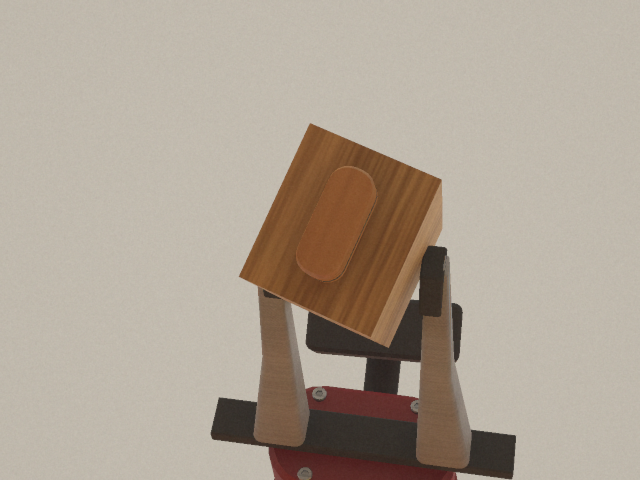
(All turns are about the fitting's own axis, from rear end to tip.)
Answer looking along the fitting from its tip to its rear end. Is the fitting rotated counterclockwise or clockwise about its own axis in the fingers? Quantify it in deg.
Clockwise, 18 degrees

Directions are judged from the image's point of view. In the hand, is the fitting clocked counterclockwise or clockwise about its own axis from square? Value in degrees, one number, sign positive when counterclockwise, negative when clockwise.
-18
